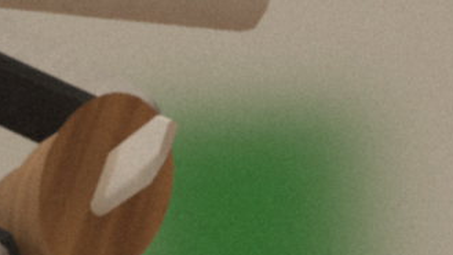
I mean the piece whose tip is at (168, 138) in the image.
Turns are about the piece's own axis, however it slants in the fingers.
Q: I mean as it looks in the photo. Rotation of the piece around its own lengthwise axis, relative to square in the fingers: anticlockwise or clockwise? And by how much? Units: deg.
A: Anticlockwise, 25.1°
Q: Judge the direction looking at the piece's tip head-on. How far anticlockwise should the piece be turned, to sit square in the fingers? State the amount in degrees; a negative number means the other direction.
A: -25.1
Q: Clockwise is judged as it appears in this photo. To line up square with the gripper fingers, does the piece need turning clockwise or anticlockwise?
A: Clockwise
